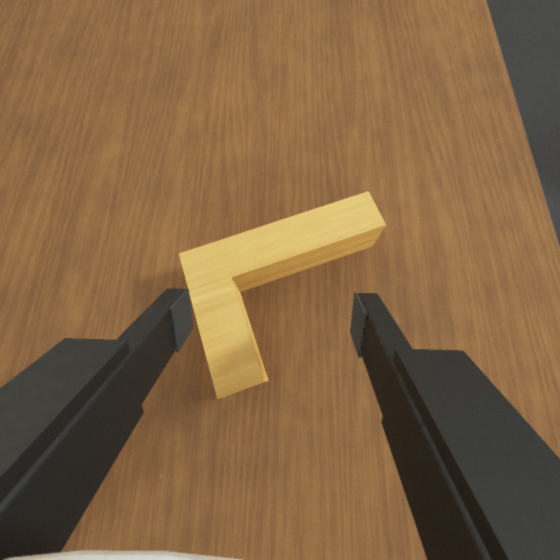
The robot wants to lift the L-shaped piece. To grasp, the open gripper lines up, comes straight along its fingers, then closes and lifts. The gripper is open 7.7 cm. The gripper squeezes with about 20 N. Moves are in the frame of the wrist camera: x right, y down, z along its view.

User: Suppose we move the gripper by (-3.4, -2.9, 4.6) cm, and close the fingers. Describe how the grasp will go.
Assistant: A finger hits the L-shaped piece on the way in.

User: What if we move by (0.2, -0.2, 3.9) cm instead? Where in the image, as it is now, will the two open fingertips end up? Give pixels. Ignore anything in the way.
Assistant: (213, 298) and (338, 301)

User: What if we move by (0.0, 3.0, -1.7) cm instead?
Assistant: (179, 382) and (362, 389)

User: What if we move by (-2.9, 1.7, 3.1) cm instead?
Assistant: (159, 331) and (289, 335)
